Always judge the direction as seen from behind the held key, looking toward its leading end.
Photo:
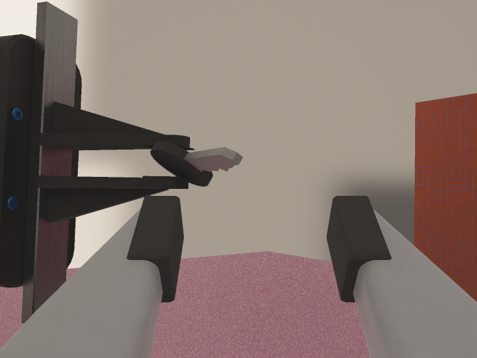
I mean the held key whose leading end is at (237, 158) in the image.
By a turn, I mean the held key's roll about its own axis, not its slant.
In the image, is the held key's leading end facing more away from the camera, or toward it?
toward
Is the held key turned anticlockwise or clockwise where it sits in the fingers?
anticlockwise
